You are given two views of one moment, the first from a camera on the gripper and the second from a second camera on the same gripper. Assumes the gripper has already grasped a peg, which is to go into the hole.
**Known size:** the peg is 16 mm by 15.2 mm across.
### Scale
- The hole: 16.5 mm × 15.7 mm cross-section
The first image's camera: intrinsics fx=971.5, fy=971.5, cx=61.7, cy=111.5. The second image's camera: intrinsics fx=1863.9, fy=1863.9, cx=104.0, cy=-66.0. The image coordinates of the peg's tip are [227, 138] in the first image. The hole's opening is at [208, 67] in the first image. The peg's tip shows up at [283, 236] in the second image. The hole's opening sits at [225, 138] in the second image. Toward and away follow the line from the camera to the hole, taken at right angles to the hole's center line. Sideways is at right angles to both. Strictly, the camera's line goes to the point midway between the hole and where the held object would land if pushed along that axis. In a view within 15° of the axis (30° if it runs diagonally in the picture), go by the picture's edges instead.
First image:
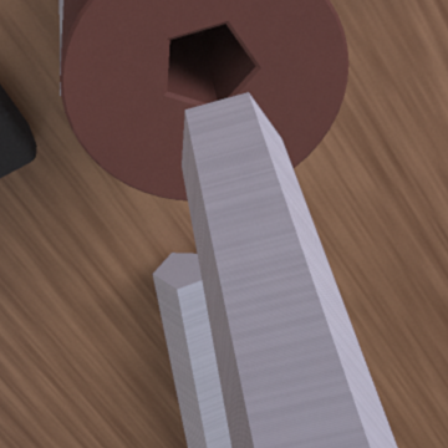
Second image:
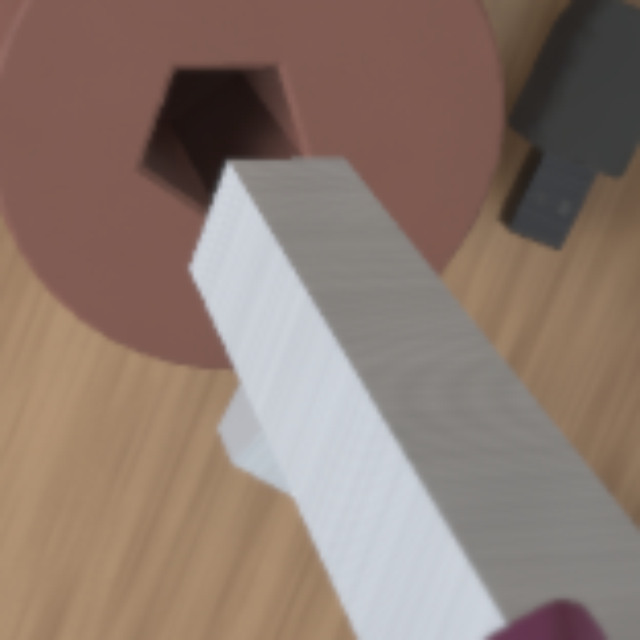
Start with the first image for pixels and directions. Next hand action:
It's lined up and straight, so slide it straight in.
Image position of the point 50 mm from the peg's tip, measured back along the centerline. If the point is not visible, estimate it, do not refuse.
[288, 361]
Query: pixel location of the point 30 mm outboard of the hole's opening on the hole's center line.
[230, 151]
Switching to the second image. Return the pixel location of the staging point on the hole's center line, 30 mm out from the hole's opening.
[294, 250]
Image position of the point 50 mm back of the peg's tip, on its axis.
[472, 544]
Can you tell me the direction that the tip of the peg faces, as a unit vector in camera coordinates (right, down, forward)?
[-0.13, -0.20, 0.97]
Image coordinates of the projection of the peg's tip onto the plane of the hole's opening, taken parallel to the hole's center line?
[224, 139]
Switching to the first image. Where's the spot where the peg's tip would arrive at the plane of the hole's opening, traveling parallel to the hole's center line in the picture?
[207, 66]
